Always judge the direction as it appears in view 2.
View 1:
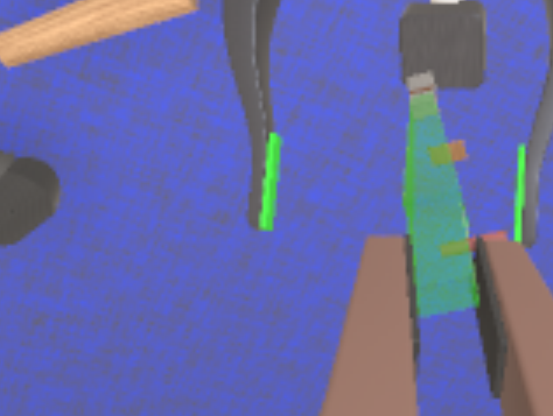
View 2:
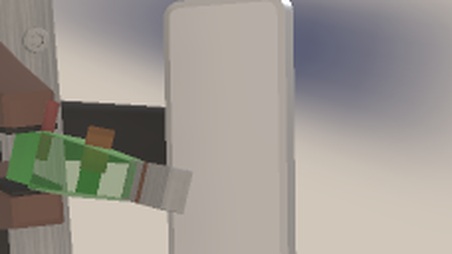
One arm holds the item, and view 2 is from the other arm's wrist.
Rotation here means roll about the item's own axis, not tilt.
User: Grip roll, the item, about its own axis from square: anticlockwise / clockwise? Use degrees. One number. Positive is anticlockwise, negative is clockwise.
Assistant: -18
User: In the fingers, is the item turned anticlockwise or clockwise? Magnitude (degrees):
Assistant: clockwise, 18 degrees
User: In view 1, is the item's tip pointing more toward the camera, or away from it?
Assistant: away
